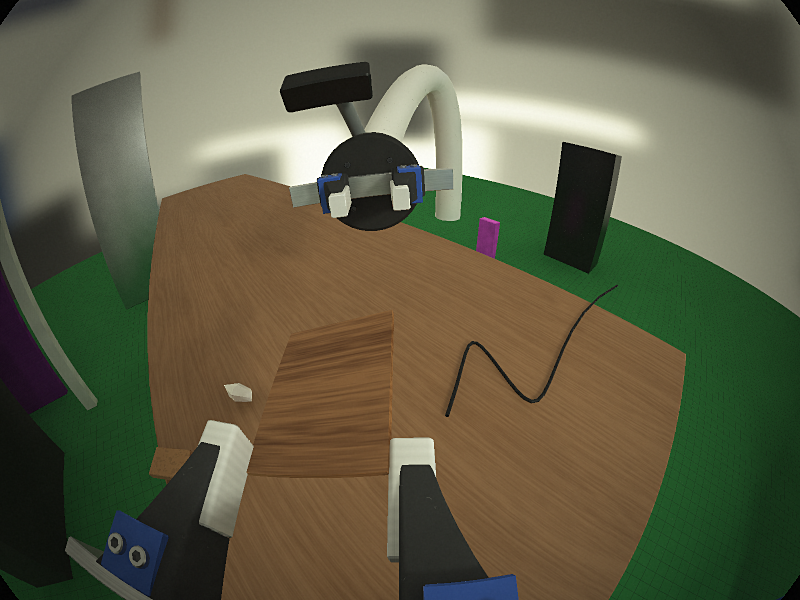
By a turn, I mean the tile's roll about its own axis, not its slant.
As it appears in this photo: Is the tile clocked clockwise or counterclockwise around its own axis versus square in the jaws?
Counterclockwise
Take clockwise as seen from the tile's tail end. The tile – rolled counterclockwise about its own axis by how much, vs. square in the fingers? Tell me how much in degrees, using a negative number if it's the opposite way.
+17
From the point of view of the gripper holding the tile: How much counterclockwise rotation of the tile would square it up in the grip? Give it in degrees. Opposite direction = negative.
-17
